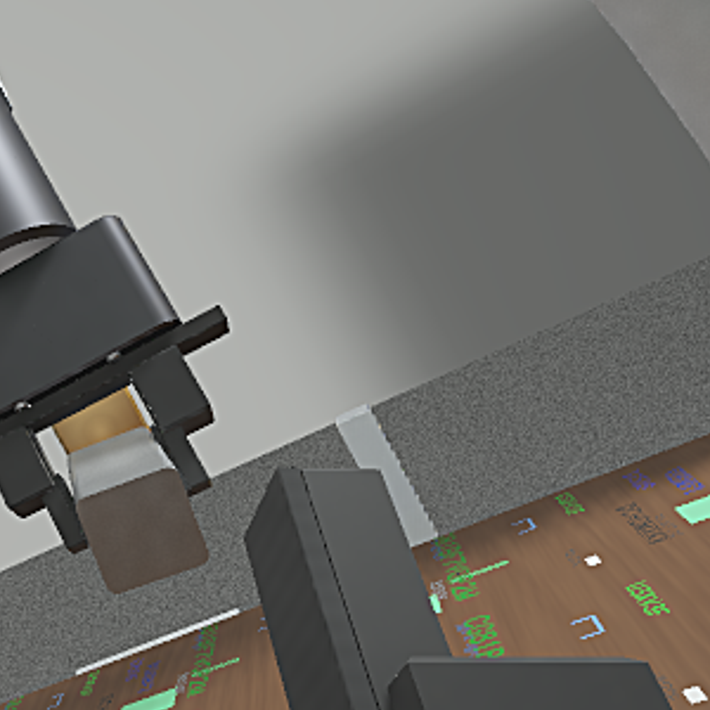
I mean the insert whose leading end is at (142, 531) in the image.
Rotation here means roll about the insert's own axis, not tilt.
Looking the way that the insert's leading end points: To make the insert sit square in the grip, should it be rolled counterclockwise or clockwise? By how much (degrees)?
clockwise, 7 degrees
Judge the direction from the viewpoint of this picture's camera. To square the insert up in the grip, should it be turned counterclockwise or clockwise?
counterclockwise
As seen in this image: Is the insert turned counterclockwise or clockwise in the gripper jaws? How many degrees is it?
clockwise, 7 degrees
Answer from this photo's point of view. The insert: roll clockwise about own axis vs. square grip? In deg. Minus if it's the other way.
7
